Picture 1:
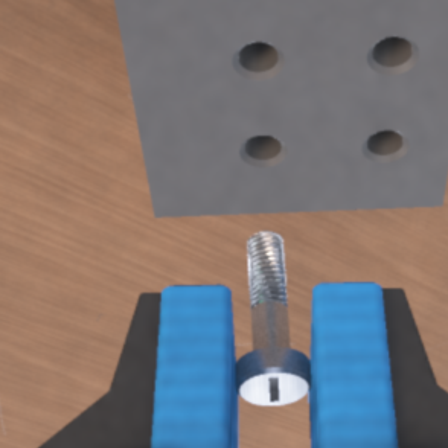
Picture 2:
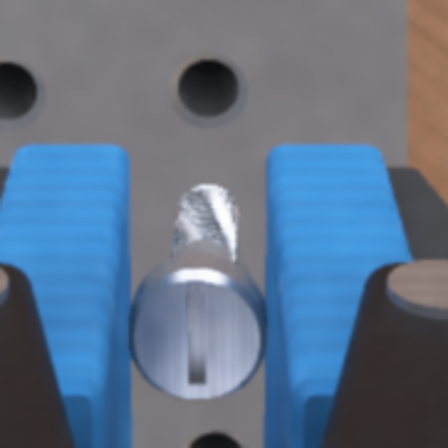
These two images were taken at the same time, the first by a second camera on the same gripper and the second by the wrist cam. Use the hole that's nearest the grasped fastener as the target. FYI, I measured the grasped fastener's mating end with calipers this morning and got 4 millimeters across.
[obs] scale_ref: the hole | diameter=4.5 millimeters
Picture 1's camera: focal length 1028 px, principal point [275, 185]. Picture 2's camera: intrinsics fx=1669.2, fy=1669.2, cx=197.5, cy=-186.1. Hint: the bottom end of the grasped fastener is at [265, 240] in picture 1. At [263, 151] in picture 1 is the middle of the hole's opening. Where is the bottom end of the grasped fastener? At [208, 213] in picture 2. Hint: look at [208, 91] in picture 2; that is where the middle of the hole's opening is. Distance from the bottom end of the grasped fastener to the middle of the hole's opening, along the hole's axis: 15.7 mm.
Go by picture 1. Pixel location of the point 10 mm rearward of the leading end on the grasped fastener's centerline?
[269, 319]

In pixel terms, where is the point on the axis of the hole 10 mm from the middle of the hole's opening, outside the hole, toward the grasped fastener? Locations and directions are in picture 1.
[265, 215]

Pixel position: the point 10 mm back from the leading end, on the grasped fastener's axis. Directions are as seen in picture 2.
[202, 277]

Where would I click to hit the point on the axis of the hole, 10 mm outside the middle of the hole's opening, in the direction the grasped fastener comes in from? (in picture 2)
[207, 140]

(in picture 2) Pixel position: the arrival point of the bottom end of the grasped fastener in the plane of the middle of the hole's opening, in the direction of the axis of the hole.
[209, 127]

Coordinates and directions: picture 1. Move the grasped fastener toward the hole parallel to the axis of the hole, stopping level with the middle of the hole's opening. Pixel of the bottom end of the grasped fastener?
[262, 136]

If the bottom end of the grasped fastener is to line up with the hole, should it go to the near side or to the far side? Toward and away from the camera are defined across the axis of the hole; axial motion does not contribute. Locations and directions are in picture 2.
Near side

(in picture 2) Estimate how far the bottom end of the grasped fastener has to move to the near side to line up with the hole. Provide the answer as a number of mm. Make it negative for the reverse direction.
2.8

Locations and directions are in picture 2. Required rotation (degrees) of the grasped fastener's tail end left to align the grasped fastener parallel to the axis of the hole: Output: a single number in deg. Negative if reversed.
-2

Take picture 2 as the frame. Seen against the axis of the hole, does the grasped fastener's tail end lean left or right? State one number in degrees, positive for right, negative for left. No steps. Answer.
-2

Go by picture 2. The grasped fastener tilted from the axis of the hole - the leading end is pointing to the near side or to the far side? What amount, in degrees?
2° to the far side

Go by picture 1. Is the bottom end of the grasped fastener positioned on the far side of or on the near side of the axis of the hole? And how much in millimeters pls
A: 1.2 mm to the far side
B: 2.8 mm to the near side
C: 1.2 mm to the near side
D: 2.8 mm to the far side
B

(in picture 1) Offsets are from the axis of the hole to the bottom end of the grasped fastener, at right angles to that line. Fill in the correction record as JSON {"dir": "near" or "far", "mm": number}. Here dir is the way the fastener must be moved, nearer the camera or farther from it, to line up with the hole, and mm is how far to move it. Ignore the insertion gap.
{"dir": "far", "mm": 2.8}
